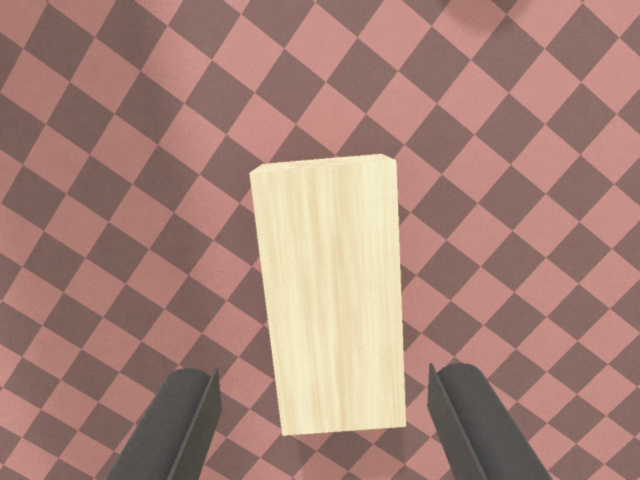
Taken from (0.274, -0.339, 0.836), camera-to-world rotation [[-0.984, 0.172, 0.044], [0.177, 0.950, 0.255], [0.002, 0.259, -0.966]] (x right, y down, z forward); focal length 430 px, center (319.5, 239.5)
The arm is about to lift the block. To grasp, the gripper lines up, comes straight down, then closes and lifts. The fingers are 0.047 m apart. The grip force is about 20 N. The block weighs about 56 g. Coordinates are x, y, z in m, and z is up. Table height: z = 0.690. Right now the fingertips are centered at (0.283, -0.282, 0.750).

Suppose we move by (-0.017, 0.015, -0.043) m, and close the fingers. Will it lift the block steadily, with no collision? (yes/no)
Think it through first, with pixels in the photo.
Open fingertips: (310, 342) and (452, 340)
Their height above the table: 0.017 m
Way in: a finger hits the block at (272, 358).
Answer: no

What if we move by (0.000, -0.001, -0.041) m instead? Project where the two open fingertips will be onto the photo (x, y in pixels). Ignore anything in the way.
(248, 308) and (396, 305)

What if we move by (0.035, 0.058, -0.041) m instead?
(187, 477) and (319, 474)
